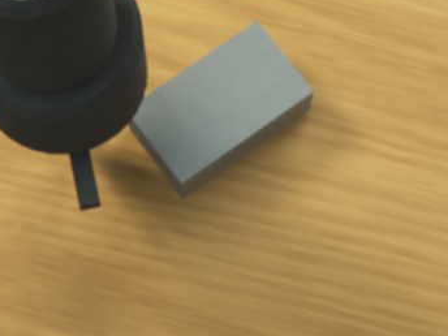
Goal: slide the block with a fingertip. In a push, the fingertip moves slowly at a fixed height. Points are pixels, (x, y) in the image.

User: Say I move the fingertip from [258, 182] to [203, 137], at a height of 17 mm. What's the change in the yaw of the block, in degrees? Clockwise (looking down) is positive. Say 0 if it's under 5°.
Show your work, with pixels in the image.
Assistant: In the image, it goes mostly left.
The center of mass is at [219, 110].
The push's line passes below the center of mass.
Pushing left, below the center of mass, turns it clockwise.
Answer: 25
